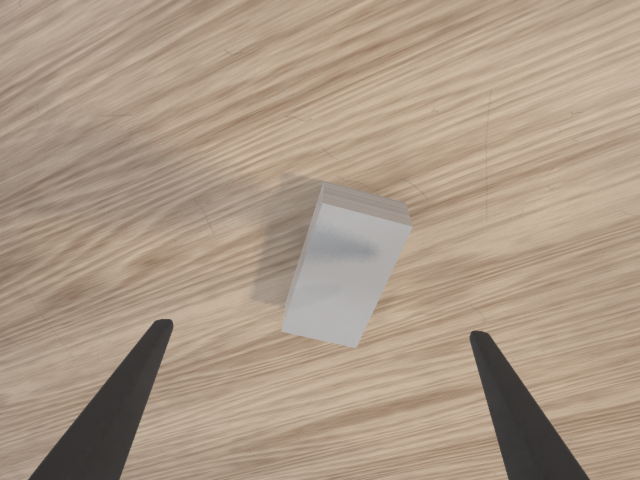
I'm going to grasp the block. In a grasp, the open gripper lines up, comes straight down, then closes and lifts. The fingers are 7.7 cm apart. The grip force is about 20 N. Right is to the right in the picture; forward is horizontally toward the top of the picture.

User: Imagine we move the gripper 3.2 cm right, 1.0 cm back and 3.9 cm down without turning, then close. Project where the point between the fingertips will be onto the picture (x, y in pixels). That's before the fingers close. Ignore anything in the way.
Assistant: (415, 270)

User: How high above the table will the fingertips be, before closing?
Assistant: 0.6 cm

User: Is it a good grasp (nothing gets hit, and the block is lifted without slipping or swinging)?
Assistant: No
